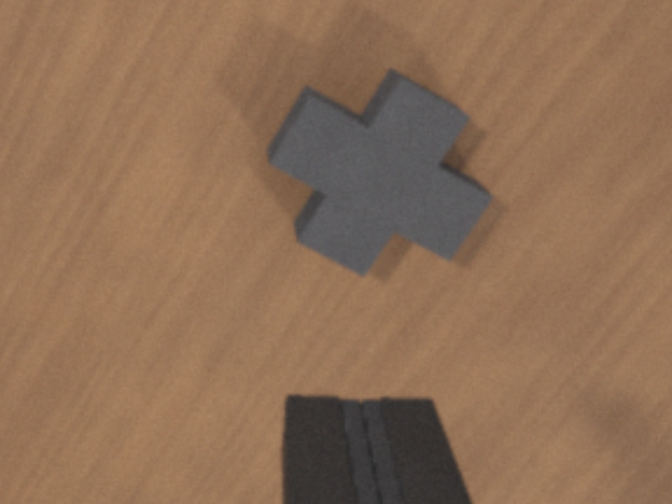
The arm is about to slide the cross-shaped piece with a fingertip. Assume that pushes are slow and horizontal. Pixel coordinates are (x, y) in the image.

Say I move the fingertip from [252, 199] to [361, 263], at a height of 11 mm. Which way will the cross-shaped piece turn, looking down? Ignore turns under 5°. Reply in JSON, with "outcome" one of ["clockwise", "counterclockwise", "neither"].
{"outcome": "counterclockwise"}
